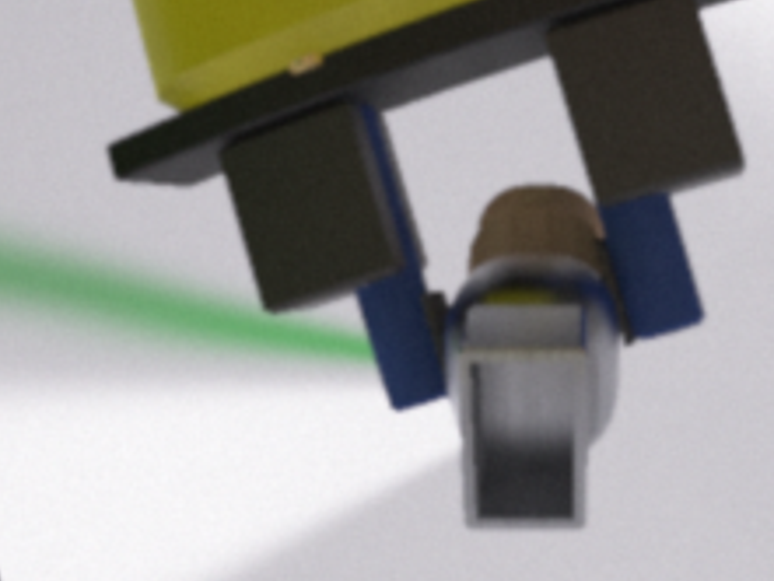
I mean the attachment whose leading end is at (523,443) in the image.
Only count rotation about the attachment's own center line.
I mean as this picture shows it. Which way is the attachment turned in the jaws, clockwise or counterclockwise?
Clockwise

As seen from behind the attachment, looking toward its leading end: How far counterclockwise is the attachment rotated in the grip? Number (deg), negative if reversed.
19

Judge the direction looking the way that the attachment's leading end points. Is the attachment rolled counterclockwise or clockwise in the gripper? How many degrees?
19 degrees counterclockwise

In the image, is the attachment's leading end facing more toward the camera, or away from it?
Toward
